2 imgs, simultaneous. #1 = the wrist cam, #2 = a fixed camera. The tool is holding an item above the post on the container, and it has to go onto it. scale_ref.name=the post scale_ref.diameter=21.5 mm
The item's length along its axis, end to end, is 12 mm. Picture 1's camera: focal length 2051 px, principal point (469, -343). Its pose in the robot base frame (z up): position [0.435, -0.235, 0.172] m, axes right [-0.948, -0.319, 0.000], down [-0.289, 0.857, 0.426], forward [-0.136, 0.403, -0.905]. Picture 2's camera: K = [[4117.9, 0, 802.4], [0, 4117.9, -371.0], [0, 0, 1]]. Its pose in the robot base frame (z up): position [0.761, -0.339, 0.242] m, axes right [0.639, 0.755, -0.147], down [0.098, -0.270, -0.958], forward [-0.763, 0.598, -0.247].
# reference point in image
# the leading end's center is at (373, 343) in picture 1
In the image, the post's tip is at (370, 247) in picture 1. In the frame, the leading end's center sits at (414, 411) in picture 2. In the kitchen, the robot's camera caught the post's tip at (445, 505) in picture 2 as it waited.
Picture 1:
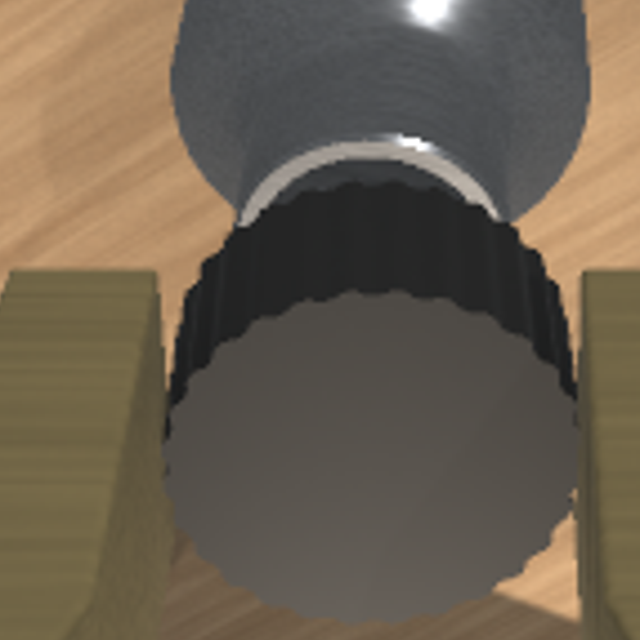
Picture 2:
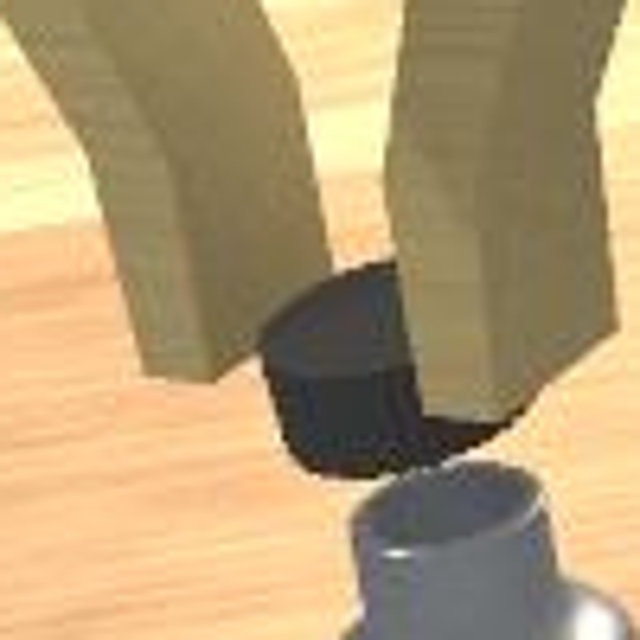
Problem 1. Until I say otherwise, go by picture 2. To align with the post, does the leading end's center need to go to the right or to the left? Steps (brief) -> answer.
Leading end at (414, 411), post at (445, 505)
Gap along the axis ≈ 11.7 mm
Pushed straight on, it lands at (432, 510)
Its miss has a component of 13.6 px to the left
Scale that way ≈ 9.37 px/mm
Offset = 13.6 / 9.37 = 1.5 mm
Answer: Right

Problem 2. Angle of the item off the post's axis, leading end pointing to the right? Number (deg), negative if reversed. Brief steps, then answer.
Leading end at (414, 411)
10 mm back along its center line: (390, 328)
If it were straight, that would be at (398, 325)
The difference has a component of 8.2 px to the left
At about 9.5 px/mm, that's 8.2 / 9.5 = 0.9 mm
Its rear end leans asin(0.9 / 10) = 5° that way, so its leading end points to the right
Answer: 5

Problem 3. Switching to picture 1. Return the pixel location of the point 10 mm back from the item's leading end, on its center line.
(373, 442)

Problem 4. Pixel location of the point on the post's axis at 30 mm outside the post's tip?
(350, 567)

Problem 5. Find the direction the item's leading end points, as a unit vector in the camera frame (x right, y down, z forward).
[-0.05, -0.36, 0.93]

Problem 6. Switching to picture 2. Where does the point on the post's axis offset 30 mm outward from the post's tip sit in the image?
(398, 249)

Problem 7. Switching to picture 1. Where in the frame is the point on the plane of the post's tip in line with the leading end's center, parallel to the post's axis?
(379, 233)
